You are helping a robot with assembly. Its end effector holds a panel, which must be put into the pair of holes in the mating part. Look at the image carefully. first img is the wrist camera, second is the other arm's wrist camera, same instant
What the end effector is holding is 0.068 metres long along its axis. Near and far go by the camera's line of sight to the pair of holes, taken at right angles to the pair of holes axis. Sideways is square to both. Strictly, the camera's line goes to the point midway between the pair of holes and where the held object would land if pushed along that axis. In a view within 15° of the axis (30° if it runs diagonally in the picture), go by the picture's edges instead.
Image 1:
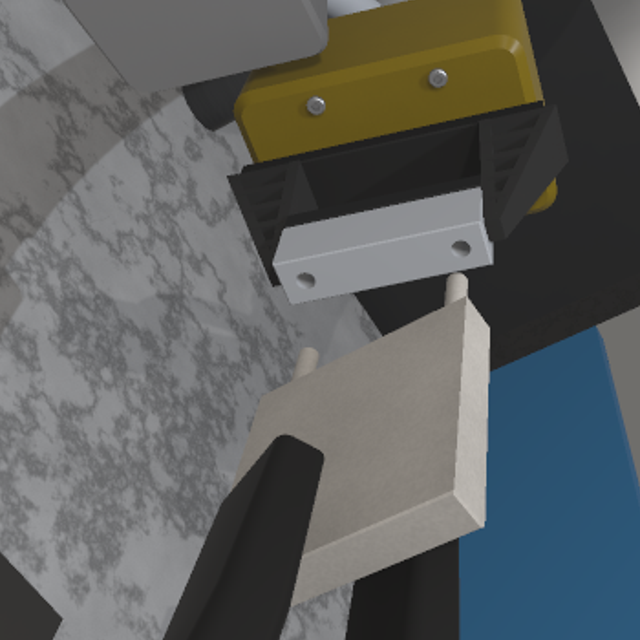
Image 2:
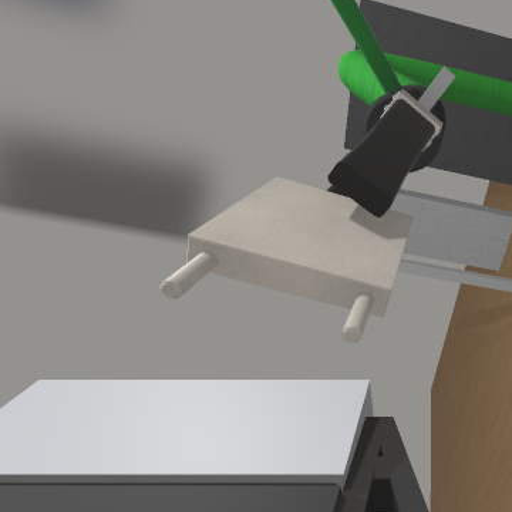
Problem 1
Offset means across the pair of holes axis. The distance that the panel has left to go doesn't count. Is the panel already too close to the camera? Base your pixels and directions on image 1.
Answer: Yes
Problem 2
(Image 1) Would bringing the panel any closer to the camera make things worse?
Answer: Yes
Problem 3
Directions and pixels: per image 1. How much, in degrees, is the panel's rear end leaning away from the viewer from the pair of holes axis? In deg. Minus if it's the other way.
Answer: -1.3
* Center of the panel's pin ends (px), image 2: (262, 314)
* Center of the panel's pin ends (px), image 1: (381, 317)
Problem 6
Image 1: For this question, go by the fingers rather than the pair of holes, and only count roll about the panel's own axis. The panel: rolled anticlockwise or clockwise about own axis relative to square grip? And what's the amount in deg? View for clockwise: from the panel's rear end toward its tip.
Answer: Clockwise, 22.9°
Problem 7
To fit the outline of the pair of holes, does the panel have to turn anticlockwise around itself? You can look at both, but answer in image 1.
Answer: No
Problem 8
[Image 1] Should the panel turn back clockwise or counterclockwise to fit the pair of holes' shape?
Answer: clockwise
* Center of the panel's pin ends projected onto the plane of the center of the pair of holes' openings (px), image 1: (390, 255)
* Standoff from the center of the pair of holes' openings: 24.3 mm
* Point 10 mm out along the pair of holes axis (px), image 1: (378, 289)
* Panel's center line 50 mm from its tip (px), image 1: (350, 486)
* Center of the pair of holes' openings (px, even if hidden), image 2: (215, 408)
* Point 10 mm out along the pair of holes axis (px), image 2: (245, 367)
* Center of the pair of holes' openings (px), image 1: (382, 265)
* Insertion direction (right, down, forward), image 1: [-0.02, -0.55, 0.84]
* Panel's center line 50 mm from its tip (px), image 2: (330, 226)
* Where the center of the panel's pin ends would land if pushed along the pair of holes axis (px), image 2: (195, 398)
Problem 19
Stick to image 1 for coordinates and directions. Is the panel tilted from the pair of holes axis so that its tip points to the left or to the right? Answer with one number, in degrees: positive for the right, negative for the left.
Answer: 1.3
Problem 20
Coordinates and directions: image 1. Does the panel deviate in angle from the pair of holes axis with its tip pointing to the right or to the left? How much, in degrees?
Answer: Right, 1.3°
